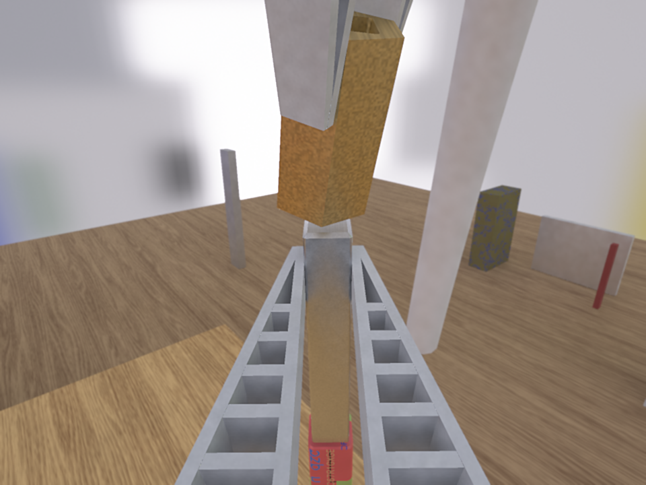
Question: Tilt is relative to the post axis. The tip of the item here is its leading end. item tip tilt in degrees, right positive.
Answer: -7
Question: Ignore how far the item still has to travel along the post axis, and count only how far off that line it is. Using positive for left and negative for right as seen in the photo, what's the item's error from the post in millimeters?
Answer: +1.7 mm
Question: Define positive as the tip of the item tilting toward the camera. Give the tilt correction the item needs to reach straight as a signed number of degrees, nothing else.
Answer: 15
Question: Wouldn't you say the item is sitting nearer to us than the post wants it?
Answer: No
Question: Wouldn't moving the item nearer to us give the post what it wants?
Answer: Yes
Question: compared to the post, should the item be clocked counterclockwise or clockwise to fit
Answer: clockwise
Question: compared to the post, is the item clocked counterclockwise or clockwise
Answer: counterclockwise
